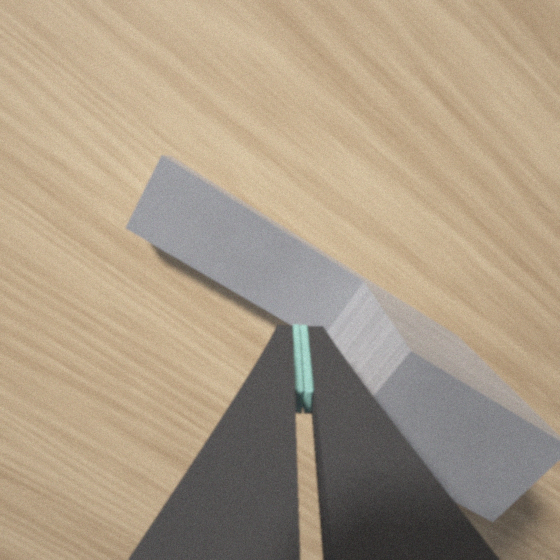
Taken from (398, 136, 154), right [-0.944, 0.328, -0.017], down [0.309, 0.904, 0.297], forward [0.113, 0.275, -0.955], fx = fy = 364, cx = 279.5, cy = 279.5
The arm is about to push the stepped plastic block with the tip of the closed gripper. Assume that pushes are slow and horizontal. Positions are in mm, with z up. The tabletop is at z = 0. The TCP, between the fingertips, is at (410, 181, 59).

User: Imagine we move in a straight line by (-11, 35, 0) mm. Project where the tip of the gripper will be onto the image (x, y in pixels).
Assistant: (369, 421)

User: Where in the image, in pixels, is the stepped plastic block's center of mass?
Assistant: (374, 345)

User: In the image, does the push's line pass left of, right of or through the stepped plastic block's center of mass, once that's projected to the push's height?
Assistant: Left of it

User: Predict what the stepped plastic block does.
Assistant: It slides, and turns counterclockwise by about 10° (seen from above).

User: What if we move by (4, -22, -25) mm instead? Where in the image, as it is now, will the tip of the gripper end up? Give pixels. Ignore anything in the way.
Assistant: (265, 248)

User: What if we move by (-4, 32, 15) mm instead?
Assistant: (354, 456)

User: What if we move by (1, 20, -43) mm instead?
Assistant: (309, 331)
